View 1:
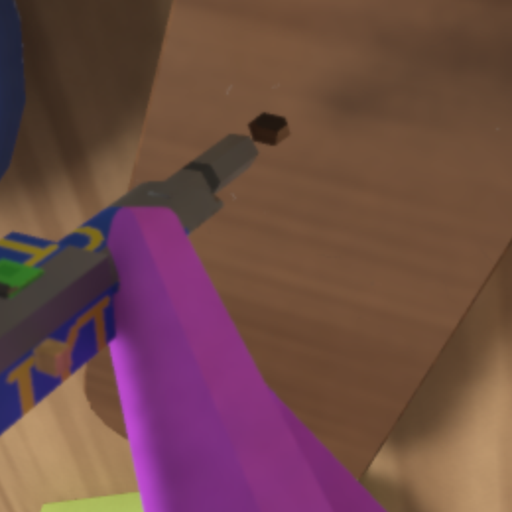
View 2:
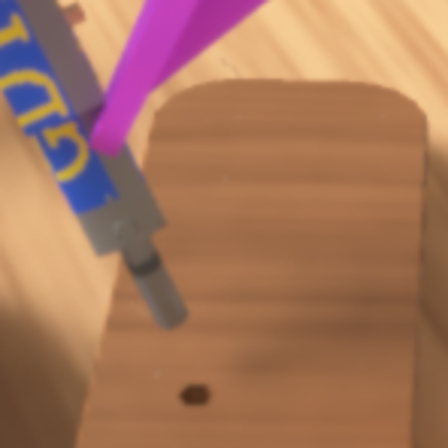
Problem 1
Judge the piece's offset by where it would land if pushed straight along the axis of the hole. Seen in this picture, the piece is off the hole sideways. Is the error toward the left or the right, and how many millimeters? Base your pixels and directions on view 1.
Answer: Toward the left, 2.0 mm
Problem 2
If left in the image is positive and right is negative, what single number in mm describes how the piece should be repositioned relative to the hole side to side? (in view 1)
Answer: -2.0 mm
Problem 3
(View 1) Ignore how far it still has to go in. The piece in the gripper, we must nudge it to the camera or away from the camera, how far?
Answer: Away from the camera, 2.8 mm.
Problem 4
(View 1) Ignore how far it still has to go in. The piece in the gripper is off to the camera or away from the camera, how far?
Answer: To the camera, 2.8 mm.
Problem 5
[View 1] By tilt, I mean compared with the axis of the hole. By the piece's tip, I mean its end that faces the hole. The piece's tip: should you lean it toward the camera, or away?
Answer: toward
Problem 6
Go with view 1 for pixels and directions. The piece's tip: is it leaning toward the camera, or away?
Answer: away
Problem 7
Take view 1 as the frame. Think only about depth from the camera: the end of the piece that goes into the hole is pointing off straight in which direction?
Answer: Away from the camera
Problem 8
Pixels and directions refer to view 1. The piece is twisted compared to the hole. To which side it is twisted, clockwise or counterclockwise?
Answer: Counterclockwise
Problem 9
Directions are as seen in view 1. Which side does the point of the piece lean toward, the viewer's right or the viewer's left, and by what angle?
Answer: The viewer's right, 20°
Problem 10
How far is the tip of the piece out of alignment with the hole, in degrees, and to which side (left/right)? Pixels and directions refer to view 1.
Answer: 20 degrees, right
